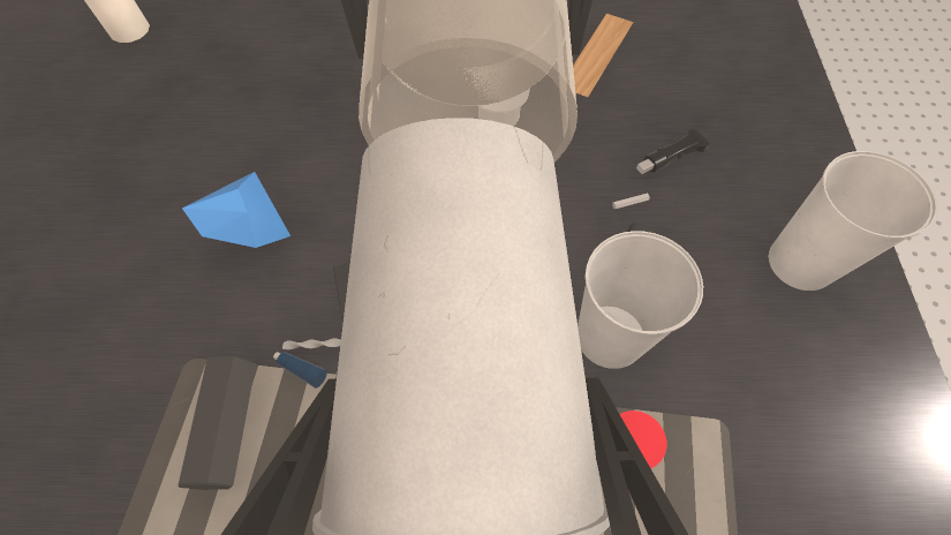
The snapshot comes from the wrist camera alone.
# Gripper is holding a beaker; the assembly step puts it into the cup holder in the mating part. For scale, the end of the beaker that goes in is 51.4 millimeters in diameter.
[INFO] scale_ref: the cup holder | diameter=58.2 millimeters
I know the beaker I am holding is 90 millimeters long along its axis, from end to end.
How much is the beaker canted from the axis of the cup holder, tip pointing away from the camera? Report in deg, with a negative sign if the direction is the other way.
-10
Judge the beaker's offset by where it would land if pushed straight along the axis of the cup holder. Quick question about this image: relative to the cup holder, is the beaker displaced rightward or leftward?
It's displaced leftward.
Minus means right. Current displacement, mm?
2.8 mm
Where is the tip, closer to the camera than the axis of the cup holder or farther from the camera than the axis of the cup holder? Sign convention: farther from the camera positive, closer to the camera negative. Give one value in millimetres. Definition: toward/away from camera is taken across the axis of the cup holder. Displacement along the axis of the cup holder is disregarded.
-4.8
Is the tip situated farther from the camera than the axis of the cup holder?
no
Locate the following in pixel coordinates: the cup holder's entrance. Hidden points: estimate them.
(468, 129)
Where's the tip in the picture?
(458, 169)
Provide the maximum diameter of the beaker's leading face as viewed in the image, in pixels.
191 px
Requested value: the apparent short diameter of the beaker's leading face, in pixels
87 px
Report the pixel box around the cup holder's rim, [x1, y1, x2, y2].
[368, 47, 568, 186]
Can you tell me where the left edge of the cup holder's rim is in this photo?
(369, 128)
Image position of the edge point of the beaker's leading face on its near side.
(458, 118)
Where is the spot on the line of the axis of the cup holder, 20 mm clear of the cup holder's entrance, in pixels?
(468, 187)
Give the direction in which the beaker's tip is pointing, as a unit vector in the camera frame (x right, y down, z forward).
[-0.02, -0.98, 0.17]
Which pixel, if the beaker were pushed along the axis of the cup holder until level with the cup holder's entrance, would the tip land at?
(459, 117)
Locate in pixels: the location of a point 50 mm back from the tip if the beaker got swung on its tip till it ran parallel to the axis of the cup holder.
(457, 345)
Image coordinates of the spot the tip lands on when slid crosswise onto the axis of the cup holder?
(468, 180)
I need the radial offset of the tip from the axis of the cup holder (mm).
5.6 mm
